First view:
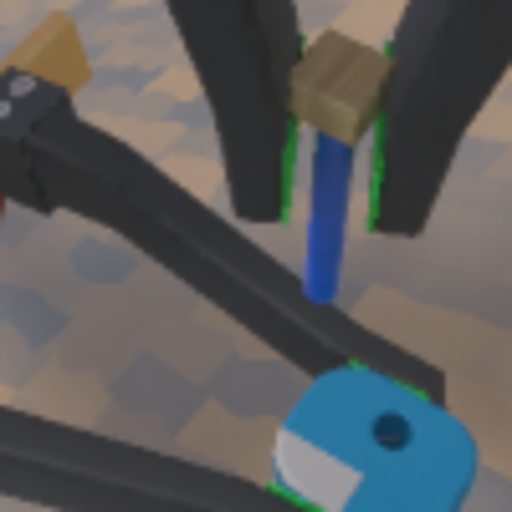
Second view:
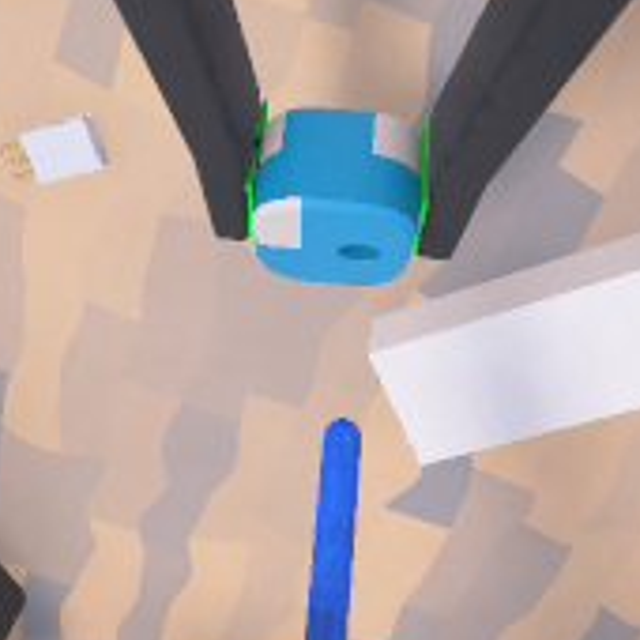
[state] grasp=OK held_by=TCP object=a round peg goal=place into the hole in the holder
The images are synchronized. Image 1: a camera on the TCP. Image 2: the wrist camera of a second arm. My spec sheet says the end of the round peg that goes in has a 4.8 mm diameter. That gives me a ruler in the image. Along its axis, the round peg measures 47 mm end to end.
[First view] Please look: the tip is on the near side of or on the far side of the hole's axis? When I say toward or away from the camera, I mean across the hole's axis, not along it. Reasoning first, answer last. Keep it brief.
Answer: The first view: tip at (320, 294), hole at (393, 430)
The second view: tip at (344, 419), hole at (359, 254)
Let g be the gap along the axis, d the offset away from the first view's camera, and s the offset to the right in the first view
s ≈ -13.8 mm
In the first view it looks 15.6 mm out along the axis: 0.42 g + 0.9 d + 0.08 s = 15.6
In the second view it looks 20.8 mm out along the axis: 0.92 g - 0.14 d + 0.38 s = 20.8
Solving: g = 29.1 mm, d = 5.0 mm
So: far side
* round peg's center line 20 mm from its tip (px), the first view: (328, 213)
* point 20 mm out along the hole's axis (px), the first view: (407, 372)
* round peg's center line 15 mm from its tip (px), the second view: (333, 543)
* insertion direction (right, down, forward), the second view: [0.10, -0.92, 0.39]
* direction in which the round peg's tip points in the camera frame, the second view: [0.10, -0.92, 0.38]
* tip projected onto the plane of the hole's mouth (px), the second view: (361, 212)
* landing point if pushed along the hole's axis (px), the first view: (311, 387)
